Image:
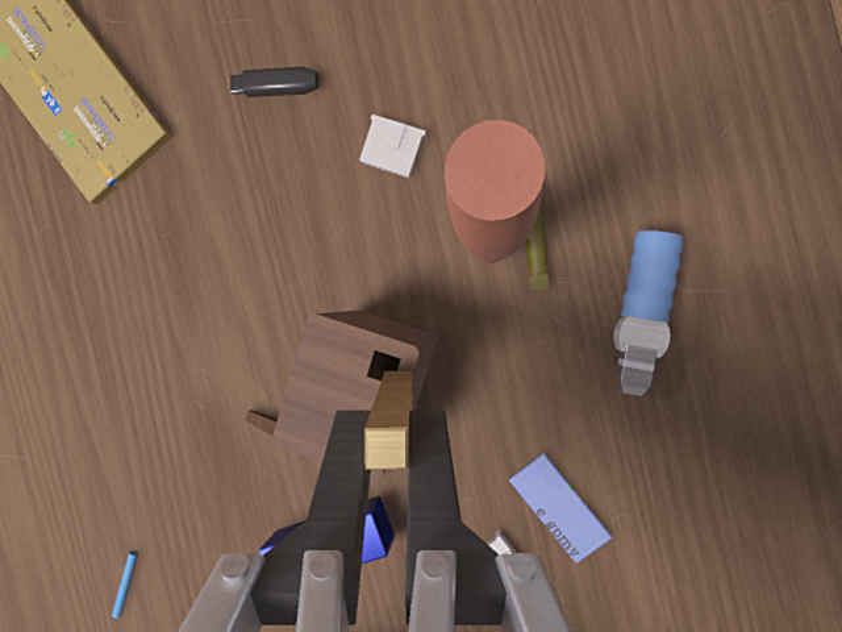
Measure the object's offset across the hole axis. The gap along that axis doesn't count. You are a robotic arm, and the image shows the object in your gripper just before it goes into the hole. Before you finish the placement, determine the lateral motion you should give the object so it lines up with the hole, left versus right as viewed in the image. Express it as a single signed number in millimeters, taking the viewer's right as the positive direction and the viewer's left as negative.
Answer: -5.5 mm

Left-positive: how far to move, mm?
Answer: 5.5 mm

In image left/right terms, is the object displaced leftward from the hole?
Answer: No

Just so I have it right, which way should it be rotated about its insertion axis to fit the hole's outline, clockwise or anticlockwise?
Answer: Clockwise

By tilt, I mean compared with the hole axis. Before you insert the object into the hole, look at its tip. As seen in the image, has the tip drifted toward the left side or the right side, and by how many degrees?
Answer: The left side, 8 degrees

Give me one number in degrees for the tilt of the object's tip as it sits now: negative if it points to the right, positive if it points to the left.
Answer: +8°

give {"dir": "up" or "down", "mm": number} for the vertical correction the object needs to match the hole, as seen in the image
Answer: {"dir": "up", "mm": 5.2}

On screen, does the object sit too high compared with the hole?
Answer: No

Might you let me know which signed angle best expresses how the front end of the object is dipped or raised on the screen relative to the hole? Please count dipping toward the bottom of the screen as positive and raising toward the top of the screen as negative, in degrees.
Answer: -3°

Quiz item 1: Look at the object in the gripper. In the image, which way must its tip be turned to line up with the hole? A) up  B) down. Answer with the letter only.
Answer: B
